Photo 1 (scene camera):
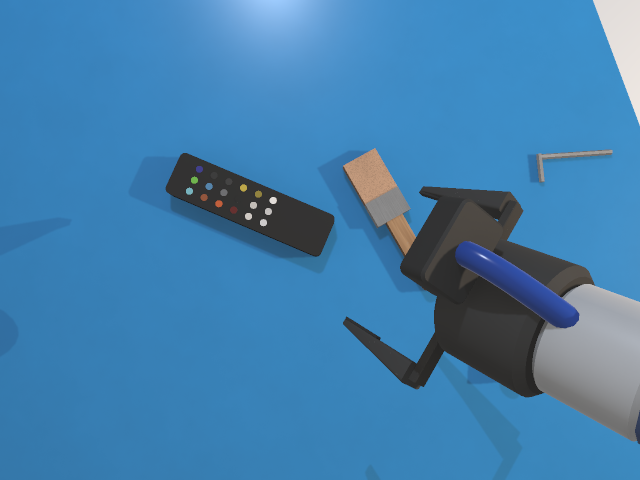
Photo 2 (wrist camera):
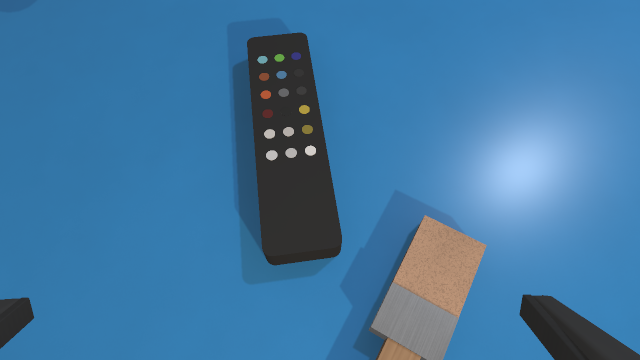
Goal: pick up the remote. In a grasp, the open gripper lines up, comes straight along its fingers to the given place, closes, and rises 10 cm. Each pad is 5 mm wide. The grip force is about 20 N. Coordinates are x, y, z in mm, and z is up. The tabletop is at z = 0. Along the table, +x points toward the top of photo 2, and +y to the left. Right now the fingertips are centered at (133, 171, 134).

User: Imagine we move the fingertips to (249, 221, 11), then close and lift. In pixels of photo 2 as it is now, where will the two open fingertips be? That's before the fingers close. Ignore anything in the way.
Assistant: (142, 154) and (311, 152)

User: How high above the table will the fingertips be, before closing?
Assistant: 11 mm

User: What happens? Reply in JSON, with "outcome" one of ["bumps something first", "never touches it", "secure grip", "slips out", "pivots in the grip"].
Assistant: {"outcome": "bumps something first"}

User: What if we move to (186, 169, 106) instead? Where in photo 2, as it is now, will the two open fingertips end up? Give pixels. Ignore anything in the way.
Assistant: (141, 163) and (451, 160)

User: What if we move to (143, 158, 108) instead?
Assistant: (145, 285) and (516, 283)

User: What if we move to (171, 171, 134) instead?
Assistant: (82, 159) and (485, 156)

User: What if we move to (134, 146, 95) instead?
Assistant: (194, 324) and (542, 322)

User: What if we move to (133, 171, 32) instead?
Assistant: (180, 348) and (419, 346)

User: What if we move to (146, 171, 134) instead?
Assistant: (52, 247) and (506, 244)

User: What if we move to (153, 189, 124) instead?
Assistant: (13, 235) and (415, 232)

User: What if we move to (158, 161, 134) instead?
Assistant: (104, 202) and (532, 199)
